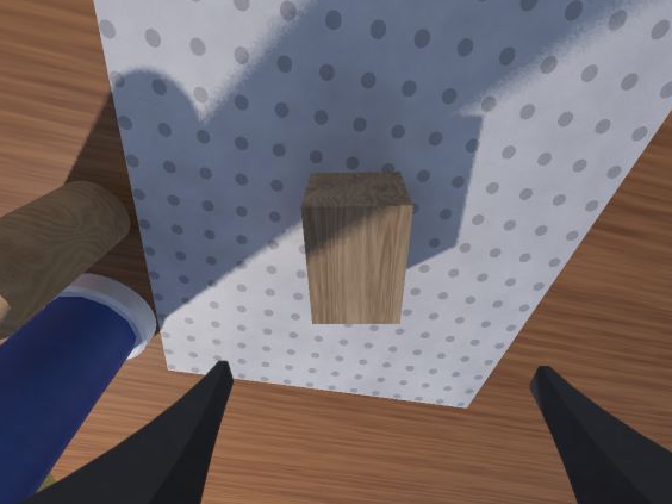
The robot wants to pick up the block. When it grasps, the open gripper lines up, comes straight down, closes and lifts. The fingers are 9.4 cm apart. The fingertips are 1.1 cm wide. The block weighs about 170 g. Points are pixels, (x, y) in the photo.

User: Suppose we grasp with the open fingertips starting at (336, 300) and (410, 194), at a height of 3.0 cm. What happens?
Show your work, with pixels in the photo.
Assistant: Way in: a finger hits the block at (410, 208).
Answer: A finger hits the block on the way in.
